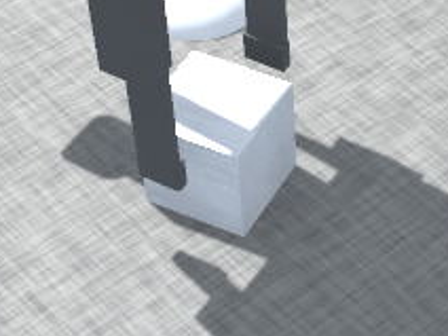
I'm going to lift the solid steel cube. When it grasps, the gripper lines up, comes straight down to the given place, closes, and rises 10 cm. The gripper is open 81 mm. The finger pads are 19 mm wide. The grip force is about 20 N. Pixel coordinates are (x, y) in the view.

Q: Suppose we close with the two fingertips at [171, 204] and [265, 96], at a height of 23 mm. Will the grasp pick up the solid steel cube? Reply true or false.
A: true
